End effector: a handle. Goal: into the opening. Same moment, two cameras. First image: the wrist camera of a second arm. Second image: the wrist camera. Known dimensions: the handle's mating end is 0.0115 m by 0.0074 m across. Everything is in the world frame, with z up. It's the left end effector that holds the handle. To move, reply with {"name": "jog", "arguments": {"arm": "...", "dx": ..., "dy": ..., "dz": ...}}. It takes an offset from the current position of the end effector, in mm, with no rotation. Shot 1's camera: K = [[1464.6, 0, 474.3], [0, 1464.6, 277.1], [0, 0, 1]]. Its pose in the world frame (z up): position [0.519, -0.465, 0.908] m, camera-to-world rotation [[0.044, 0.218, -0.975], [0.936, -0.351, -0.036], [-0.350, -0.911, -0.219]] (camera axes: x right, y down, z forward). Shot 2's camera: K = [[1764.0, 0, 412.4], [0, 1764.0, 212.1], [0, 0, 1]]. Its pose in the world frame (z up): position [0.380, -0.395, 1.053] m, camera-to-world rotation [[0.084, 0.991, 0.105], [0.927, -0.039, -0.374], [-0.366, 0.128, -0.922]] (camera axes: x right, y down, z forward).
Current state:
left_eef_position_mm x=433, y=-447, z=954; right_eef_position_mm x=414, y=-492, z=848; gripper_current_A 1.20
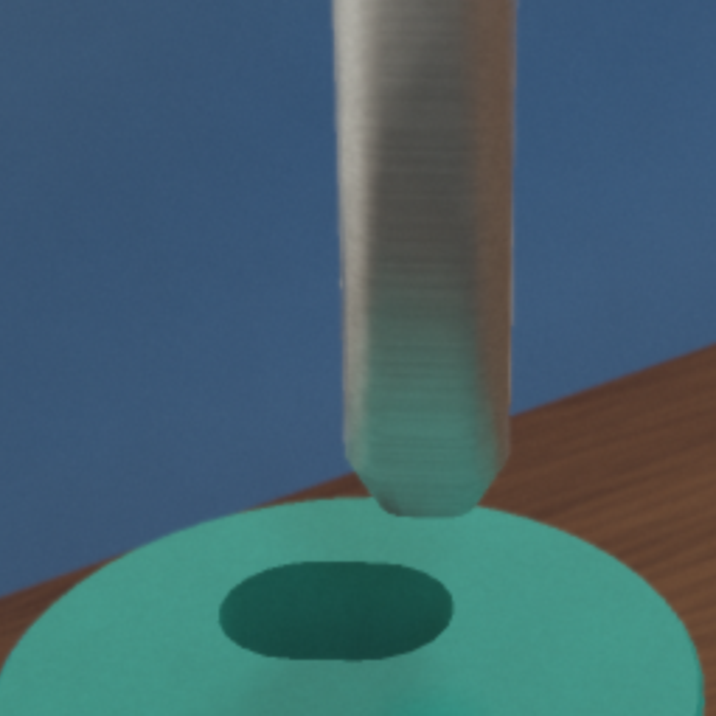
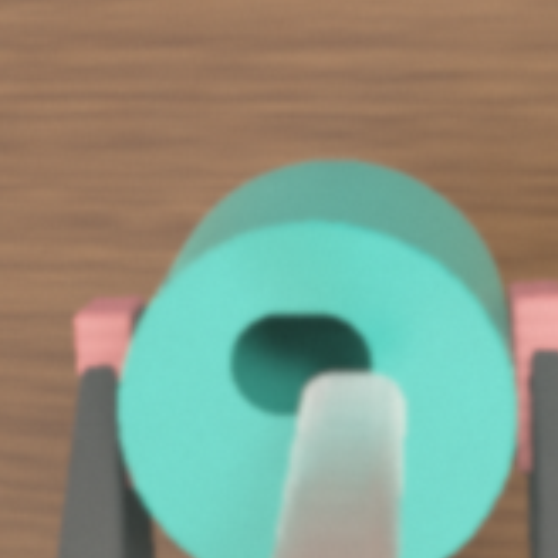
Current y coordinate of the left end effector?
-447 mm
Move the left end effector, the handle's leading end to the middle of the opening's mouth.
{"name": "jog", "arguments": {"arm": "left", "dx": -2, "dy": -9, "dz": -6}}
